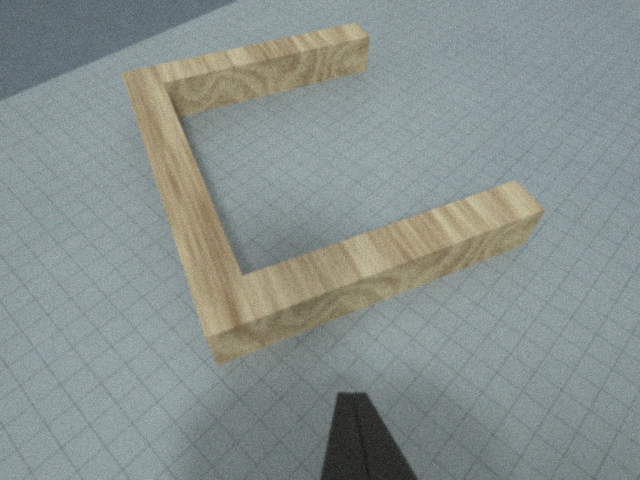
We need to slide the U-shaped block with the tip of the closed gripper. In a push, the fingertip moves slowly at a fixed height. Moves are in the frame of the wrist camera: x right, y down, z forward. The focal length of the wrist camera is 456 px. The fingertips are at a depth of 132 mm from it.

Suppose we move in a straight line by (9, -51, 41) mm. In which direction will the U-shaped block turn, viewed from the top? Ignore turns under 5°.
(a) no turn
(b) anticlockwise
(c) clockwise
b
